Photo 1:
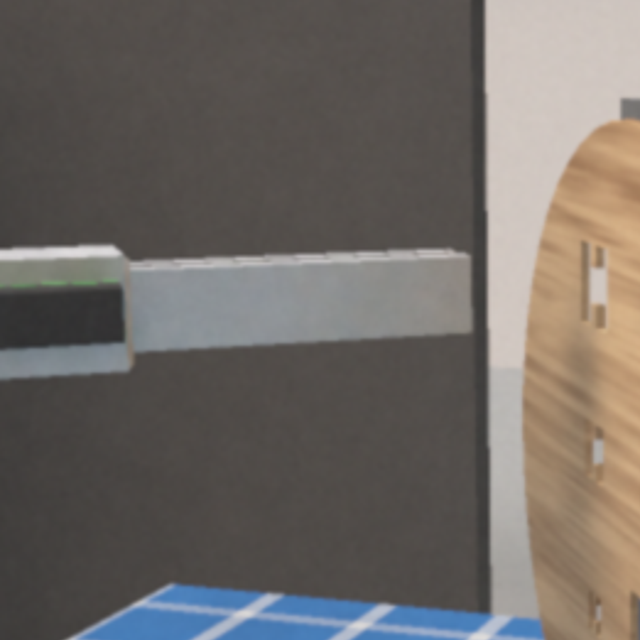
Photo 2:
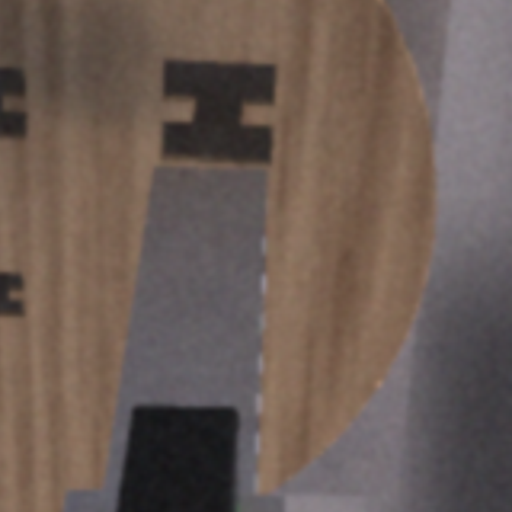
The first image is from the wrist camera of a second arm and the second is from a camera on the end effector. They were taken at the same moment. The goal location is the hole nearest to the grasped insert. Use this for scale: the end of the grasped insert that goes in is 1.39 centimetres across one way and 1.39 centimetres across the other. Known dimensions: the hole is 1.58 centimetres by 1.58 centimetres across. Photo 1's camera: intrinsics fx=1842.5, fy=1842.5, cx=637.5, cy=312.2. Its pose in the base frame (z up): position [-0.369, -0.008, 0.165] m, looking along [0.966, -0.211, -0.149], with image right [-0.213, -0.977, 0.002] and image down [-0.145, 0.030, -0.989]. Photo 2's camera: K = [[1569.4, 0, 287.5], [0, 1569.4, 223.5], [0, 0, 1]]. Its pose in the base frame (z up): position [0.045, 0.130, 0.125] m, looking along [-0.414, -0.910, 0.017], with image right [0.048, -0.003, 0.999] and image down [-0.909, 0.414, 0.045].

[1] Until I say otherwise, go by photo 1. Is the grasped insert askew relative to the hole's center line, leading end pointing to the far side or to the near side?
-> Far side
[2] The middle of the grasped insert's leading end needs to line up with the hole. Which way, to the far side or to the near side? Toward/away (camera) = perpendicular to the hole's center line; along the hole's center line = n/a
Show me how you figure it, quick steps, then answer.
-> Photo 1: leading end at (460,290), hole at (593,286)
Photo 2: leading end at (210,215), hole at (217,113)
Let g be the gap along the axis, d the offset away from photo 1's camera, and s the offset downward in photo 1
s ≈ -0.3 mm
In photo 1 it looks 24.3 mm out along the axis: 0.95 g + 0.31 d = 24.3
In photo 2 it looks 12.7 mm out along the axis: 0.46 g - 0.87 d + 0.18 s = 12.7
Solving: g = 25.9 mm, d = -1.0 mm
Answer: Far side
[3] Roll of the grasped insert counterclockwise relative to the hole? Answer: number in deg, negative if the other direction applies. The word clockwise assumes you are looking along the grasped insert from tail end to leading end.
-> 1
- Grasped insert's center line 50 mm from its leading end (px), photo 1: (181,303)
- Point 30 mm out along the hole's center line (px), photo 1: (437,293)
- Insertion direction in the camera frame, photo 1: [0.94, -0.05, 0.33]
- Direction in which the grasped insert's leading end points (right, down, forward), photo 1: [0.93, -0.05, 0.36]
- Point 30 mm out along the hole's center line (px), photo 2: (205,227)
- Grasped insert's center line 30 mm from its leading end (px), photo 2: (196,365)
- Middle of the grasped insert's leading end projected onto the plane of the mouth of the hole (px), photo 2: (220,118)
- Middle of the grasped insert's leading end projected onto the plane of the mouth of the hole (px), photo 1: (594,284)
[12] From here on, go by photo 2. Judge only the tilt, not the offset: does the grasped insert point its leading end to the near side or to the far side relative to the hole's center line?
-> Near side
